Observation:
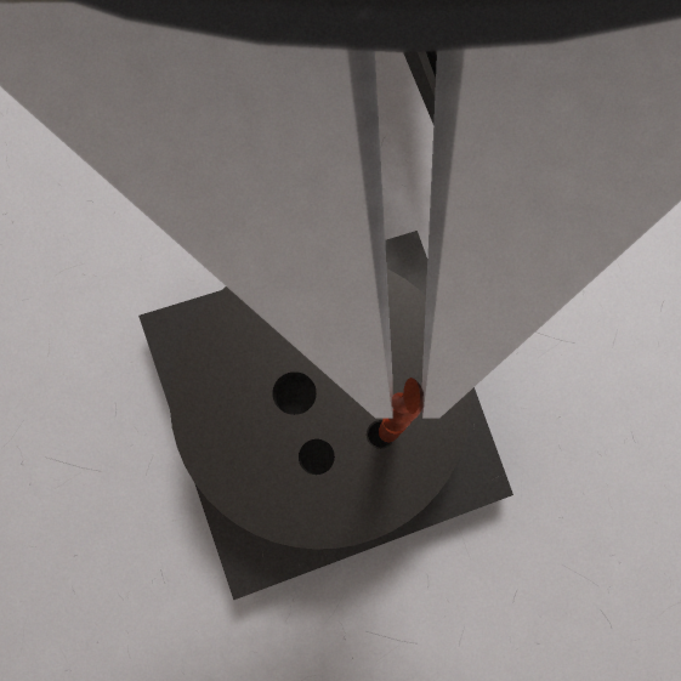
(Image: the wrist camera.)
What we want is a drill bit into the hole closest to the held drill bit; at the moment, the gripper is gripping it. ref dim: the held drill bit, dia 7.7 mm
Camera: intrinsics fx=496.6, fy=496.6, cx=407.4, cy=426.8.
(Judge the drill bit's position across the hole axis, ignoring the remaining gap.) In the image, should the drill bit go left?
Yes

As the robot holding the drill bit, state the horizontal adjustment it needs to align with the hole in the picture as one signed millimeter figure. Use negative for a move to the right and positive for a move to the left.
+3 mm

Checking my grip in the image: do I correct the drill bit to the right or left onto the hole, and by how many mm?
Left, 3 mm
